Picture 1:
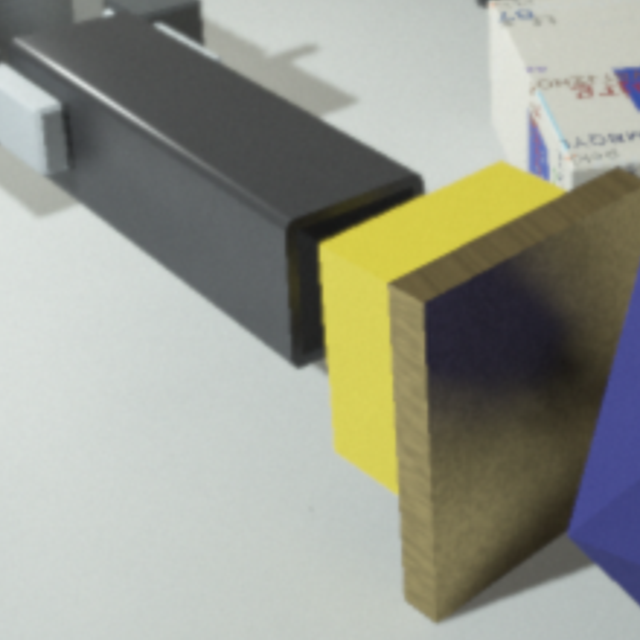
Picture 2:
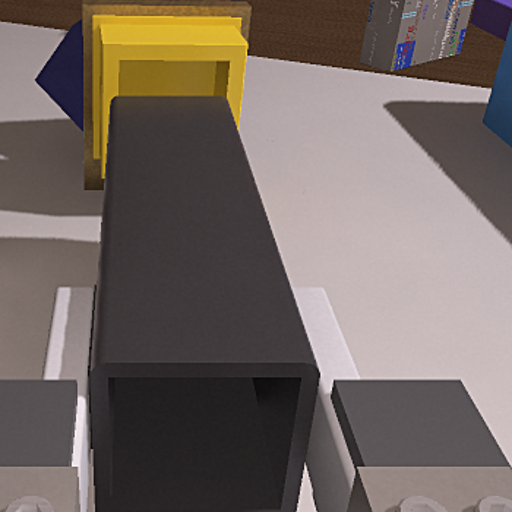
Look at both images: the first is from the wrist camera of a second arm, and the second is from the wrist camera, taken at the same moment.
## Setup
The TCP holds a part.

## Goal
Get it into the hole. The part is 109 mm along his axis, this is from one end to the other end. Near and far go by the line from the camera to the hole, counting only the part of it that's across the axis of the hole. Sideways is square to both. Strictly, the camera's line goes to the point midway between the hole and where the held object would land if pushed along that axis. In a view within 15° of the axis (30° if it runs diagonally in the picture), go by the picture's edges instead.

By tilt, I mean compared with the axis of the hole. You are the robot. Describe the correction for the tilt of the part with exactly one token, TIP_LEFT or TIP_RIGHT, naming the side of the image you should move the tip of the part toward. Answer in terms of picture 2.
TIP_LEFT
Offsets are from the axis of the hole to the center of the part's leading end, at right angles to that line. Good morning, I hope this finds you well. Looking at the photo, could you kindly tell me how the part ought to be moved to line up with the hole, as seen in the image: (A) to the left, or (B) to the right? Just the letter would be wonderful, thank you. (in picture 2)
B
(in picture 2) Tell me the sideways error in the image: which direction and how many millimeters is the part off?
Left, 3.9 mm
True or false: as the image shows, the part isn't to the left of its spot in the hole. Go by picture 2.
False
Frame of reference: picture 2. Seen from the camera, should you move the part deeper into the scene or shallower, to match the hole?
Shallower
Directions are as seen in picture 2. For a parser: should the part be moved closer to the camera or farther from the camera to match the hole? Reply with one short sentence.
It should be moved closer to the camera.
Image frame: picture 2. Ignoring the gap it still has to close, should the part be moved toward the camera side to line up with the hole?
Yes
